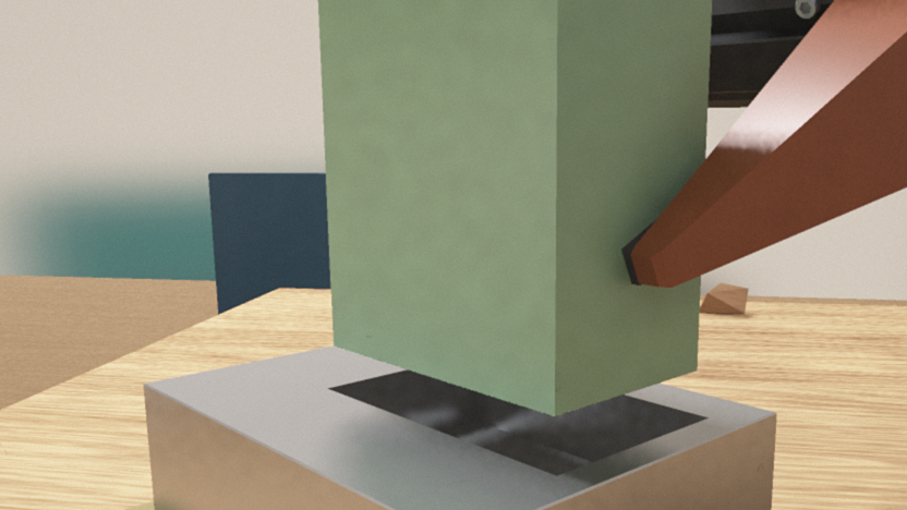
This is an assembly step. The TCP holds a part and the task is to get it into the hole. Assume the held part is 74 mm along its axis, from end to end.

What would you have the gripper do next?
It's lined up and straight, so push it straight in.
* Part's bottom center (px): (505, 358)
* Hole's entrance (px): (507, 402)
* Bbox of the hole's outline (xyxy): [326, 353, 709, 476]
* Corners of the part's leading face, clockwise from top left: (333, 346), (471, 318), (697, 371), (554, 417)
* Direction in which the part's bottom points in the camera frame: [0.01, 0.98, 0.21]
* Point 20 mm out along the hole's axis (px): (506, 295)
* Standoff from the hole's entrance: 8.5 mm
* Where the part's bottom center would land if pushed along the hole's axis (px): (505, 403)
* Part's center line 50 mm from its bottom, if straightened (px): (503, 73)
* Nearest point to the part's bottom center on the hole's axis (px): (507, 357)
